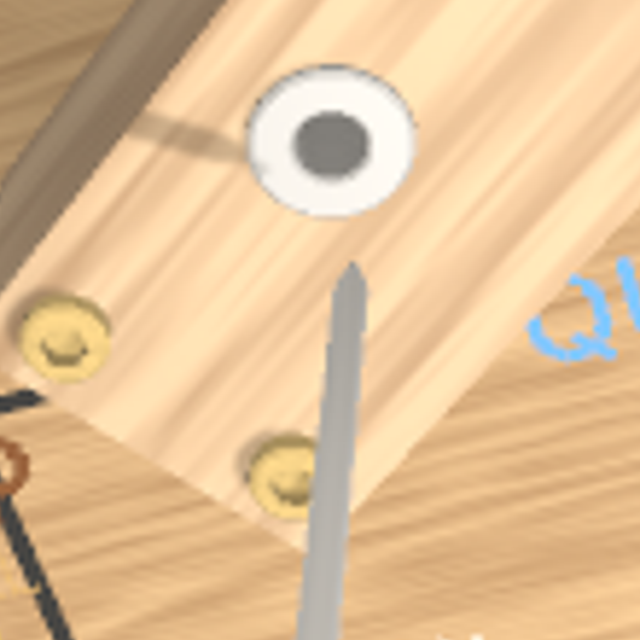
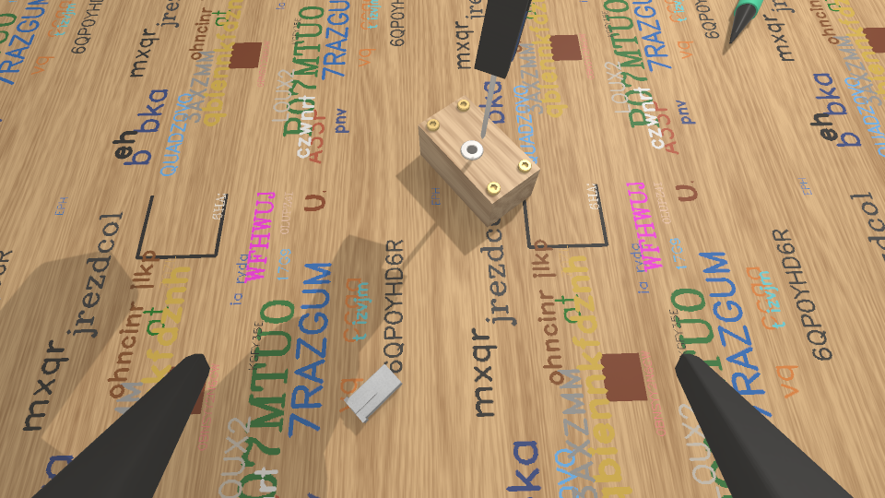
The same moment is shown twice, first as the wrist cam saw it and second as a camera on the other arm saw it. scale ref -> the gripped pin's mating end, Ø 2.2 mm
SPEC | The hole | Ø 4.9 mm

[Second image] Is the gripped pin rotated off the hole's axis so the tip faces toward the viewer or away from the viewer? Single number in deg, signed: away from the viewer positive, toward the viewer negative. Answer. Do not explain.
4.5
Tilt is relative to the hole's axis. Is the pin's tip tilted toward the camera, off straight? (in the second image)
No.
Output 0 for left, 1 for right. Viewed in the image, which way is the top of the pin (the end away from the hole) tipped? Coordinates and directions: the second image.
1
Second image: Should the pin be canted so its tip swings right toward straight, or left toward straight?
Right
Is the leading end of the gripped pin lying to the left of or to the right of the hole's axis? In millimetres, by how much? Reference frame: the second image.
Right, 4.3 mm
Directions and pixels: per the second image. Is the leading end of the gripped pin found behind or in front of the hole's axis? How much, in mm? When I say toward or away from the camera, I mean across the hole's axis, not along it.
Behind, 0.7 mm
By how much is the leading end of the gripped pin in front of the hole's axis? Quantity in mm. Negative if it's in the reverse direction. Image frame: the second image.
-0.7
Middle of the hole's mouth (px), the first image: (330, 147)
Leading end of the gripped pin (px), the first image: (353, 262)
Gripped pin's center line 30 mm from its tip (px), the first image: (324, 561)
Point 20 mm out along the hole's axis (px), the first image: (336, 301)
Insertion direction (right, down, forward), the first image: [0.13, -0.47, 0.87]
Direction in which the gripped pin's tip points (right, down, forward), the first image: [0.20, -0.51, 0.84]
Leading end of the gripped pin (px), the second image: (482, 138)
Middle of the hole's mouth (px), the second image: (472, 149)
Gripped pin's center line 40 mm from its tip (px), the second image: (492, 83)
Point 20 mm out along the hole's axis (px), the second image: (474, 123)
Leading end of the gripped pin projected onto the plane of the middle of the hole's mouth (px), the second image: (480, 149)
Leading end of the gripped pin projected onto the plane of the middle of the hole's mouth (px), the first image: (350, 202)
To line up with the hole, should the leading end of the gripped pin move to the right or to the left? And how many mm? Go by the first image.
Left, 1.1 mm
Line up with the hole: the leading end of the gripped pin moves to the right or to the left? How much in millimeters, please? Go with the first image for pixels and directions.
Left, 1.1 mm
